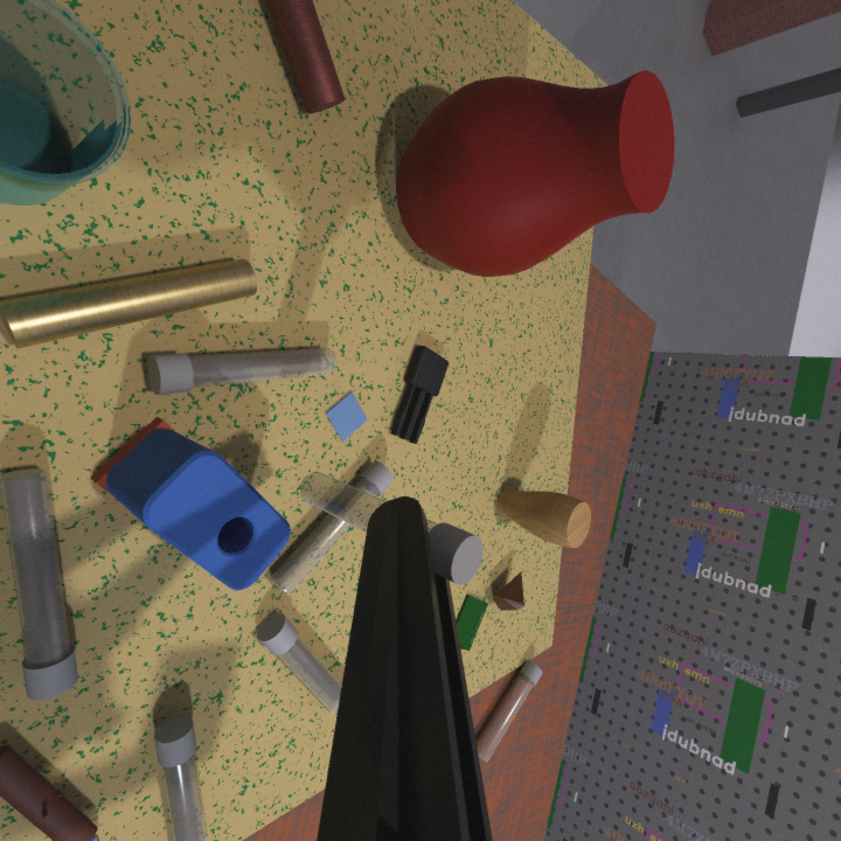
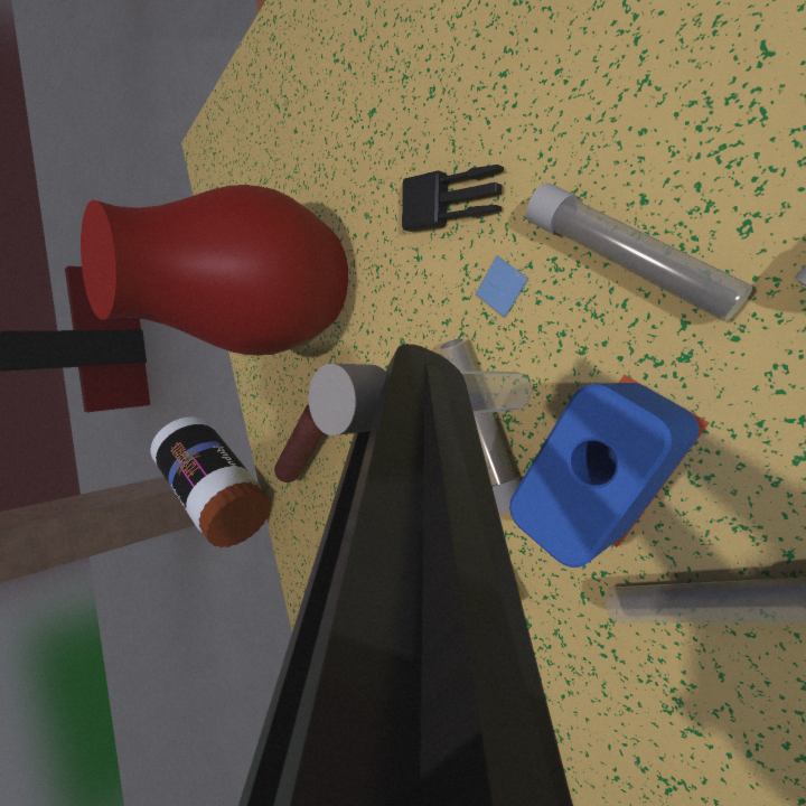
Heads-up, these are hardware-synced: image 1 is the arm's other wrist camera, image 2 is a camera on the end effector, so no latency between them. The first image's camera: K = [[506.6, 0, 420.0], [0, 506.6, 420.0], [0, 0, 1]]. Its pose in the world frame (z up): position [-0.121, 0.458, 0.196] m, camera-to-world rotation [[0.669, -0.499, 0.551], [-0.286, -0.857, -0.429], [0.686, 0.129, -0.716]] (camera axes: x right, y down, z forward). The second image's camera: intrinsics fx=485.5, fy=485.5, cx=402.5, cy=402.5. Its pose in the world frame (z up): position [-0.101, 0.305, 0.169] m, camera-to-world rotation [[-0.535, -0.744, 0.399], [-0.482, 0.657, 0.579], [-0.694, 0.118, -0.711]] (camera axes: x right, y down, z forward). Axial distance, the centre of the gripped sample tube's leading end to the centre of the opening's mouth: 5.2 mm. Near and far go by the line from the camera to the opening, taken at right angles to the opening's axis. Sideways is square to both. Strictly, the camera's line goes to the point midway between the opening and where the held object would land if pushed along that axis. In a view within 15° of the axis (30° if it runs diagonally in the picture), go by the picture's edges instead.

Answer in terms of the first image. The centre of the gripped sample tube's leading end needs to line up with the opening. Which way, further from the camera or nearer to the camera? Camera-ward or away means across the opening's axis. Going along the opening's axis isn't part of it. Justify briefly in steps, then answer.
The first image: leading end at (312, 486), opening at (237, 535)
The second image: leading end at (515, 390), opening at (591, 463)
Let g be the gap along the axis, d the offset away from the first image's camera, and s the offset downward in the first image
s ≈ -26.7 mm
In the first image it looks 10.0 mm out along the axis: 0.58 g + 0.8 d + 0.1 s = 10.0
In the second image it looks 11.4 mm out along the axis: 0.38 g - 0.66 d - 0.65 s = 11.4
Solving: g = 5.2 mm, d = 12.0 mm
=> nearer
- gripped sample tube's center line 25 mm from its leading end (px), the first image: (356, 507)
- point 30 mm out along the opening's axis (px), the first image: (286, 570)
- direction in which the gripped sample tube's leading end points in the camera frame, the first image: [-0.72, -0.19, 0.66]
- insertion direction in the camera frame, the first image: [-0.72, -0.19, 0.66]
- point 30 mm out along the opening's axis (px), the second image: (544, 480)
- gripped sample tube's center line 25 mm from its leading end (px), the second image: (468, 392)
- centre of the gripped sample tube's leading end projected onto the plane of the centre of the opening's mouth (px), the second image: (523, 390)
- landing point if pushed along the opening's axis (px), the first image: (303, 482)

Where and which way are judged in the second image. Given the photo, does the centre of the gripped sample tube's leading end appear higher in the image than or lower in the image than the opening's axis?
higher

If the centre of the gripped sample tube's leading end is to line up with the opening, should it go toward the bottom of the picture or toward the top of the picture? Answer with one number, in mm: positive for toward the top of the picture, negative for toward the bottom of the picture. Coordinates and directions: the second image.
-24.5
